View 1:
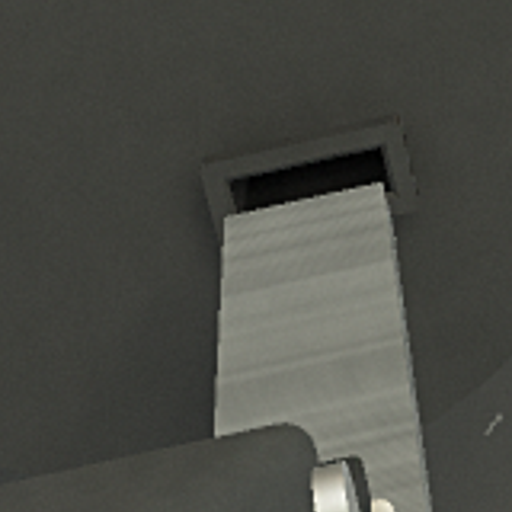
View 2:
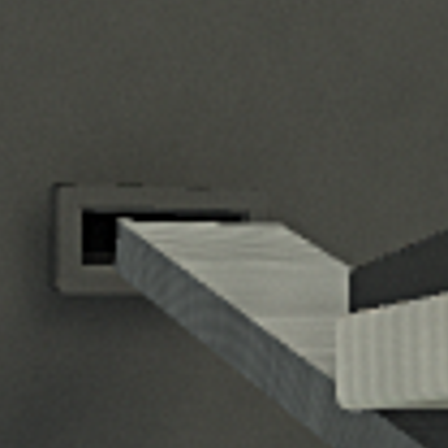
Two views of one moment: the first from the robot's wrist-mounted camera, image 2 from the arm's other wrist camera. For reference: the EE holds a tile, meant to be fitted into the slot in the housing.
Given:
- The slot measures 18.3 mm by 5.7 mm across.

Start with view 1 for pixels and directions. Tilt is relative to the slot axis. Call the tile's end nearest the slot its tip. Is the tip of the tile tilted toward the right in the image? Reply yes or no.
no
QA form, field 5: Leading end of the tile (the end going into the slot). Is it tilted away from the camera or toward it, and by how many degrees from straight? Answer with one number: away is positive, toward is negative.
-11°
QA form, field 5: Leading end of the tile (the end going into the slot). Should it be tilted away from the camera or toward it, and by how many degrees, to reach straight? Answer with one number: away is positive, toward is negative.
11°
